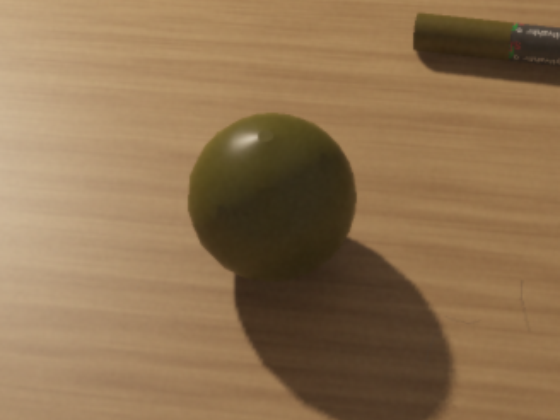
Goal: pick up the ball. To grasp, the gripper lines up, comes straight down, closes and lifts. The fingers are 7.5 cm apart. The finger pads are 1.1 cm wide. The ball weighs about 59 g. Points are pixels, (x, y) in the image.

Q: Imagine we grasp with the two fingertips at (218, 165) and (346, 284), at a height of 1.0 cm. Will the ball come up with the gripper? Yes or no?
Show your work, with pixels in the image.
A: Way in: clear.
The fingers overlap it by 4.7 cm from their tips.
Width at the pads: 5.6 cm
Once gripped, the pads press on it head-on.
Weight: about 59 g
Center of mass: (272, 197), 0.3 cm horizontally from the middle of where it's gripped
The pads can hold that.
Answer: Yes
